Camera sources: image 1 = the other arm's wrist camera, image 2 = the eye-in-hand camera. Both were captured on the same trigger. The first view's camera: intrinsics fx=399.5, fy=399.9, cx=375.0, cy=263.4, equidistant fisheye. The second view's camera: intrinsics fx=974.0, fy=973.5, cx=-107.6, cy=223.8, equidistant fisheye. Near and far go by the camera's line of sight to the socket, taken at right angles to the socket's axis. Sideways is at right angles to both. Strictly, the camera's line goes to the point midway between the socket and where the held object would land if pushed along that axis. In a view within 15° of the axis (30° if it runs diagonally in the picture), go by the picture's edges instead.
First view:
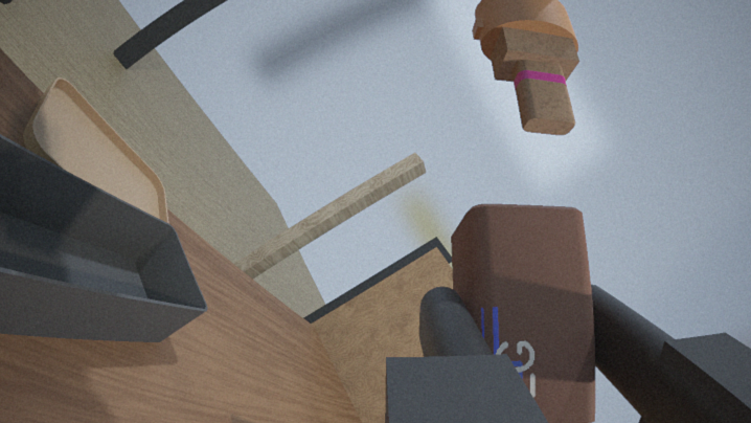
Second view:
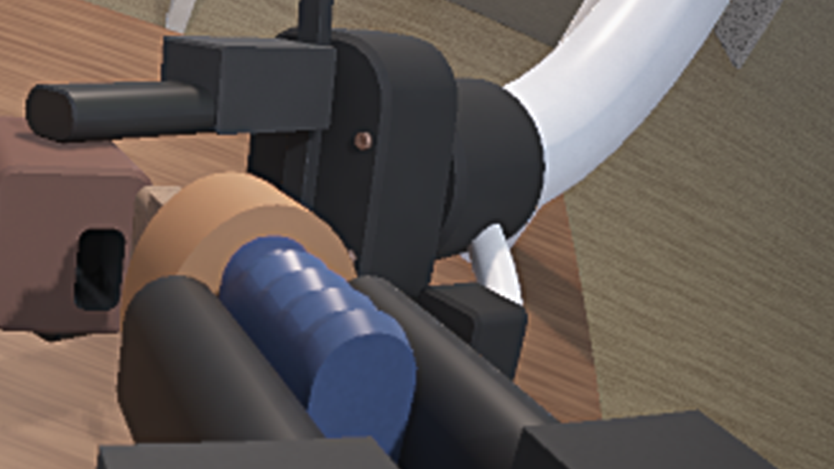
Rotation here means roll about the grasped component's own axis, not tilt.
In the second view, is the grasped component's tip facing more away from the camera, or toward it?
Away
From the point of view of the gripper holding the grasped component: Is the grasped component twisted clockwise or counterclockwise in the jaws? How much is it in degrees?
0°
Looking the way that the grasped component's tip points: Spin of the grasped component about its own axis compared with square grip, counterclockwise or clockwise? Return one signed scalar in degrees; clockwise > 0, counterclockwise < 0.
0
